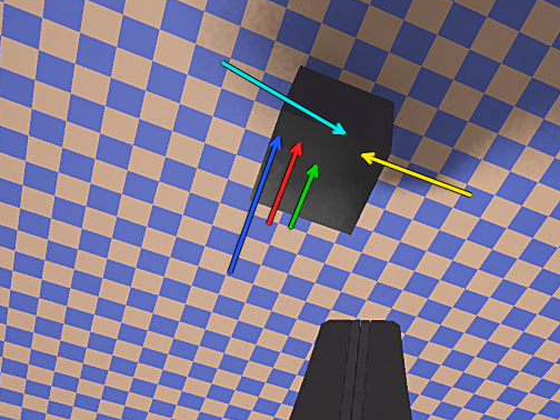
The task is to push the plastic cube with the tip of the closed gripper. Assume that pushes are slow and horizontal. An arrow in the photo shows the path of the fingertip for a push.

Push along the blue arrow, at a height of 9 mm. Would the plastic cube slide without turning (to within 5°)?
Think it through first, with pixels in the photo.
The push goes from [230, 271] to [278, 137].
In the photo, it goes mostly up.
The center of mass is at [325, 148]. Projected to the push's height, it's at [327, 141].
The push's line passes left of the center of mass.
Pushing up, left of the center of mass, turns it clockwise.
Answer: No
